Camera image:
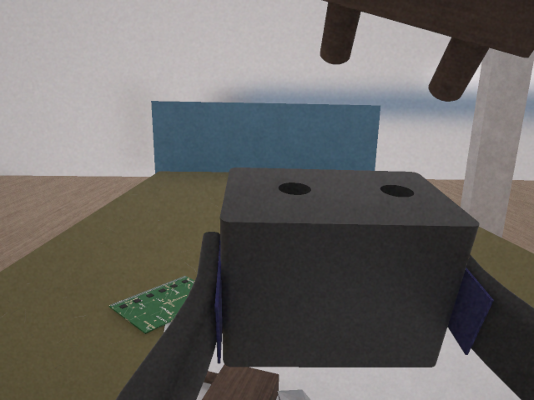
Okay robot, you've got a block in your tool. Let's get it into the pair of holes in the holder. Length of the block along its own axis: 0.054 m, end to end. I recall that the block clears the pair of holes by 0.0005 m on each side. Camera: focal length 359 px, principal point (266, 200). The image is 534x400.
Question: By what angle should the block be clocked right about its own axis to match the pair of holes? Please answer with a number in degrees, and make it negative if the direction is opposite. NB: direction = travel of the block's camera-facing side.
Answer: +29
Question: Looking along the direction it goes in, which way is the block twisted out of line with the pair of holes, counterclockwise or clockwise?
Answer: It's twisted 29° clockwise out of line.
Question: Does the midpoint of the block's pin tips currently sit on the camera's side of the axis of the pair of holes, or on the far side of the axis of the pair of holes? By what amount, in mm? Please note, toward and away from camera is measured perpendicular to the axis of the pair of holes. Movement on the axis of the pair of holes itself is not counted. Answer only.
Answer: Far side, 5.4 mm
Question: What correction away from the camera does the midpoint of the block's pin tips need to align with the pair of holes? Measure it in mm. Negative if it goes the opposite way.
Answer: -5.4
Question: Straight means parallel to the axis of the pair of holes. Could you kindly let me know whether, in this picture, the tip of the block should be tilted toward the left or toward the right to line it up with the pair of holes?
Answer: The tip should be tilted toward the right.
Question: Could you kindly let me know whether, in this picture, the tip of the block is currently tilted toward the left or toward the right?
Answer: The tip is tilted toward the left.
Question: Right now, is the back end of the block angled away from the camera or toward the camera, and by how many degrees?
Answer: Toward the camera, 31 degrees
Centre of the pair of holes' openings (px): (346, 189)
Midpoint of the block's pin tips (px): (387, 74)
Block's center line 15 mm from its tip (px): (409, 10)
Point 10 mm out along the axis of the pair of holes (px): (351, 152)
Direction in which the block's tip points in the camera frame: [-0.02, 0.57, 0.82]
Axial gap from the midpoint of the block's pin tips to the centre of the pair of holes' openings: 28.2 mm
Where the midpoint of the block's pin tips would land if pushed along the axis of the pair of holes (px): (369, 185)
